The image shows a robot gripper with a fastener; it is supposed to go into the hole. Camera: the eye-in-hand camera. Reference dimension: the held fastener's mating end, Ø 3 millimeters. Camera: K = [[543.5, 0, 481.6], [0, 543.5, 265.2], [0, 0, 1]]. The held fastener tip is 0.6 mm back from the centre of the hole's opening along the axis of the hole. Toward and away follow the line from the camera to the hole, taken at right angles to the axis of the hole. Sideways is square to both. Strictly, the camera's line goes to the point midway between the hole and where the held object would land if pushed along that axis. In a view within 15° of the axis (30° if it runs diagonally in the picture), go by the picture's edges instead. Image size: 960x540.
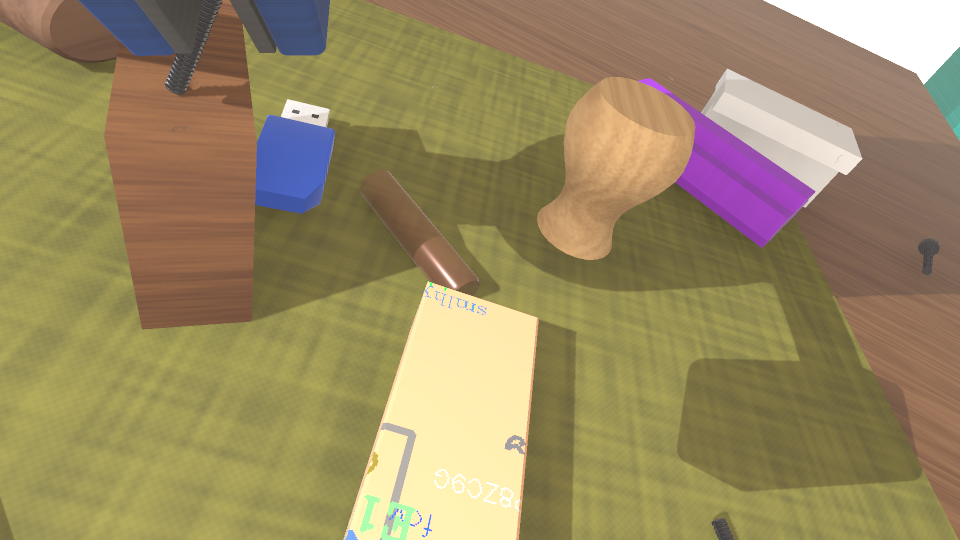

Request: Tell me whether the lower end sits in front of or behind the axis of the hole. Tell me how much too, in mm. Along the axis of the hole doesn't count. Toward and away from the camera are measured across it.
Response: in front, 3.0 mm
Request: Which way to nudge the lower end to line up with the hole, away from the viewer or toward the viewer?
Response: away
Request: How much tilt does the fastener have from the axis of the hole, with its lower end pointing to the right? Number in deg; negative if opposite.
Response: -19
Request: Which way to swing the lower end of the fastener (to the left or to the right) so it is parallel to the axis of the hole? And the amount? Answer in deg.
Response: right, 19°
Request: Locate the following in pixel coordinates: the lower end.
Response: (175, 88)
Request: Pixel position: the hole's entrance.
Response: (184, 82)
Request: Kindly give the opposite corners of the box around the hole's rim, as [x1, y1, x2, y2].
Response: [168, 74, 200, 90]
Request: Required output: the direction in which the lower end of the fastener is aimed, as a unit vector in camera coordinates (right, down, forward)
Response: [-0.60, 0.62, 0.51]
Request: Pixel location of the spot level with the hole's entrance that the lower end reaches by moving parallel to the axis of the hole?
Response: (175, 92)
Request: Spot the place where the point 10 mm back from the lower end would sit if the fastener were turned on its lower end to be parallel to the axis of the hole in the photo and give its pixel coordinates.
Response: (169, 24)
